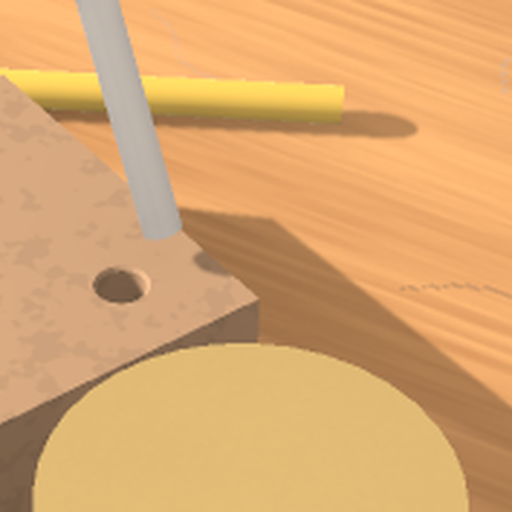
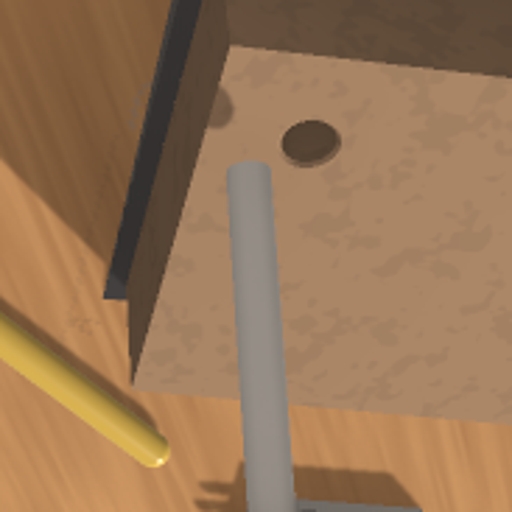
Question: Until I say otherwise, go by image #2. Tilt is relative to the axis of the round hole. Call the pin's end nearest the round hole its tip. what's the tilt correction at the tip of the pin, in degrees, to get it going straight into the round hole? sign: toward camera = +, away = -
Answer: -20.1°
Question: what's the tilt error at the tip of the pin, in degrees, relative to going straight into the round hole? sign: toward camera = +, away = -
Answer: +20.1°
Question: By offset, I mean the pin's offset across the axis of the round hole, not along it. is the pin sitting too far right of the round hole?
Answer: no
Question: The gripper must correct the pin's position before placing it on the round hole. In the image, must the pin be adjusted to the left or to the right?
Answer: To the right
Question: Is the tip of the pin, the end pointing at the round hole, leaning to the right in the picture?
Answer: Yes
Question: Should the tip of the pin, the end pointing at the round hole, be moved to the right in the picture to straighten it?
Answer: No
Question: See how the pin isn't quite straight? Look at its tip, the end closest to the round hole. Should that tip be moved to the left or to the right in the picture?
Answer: Left
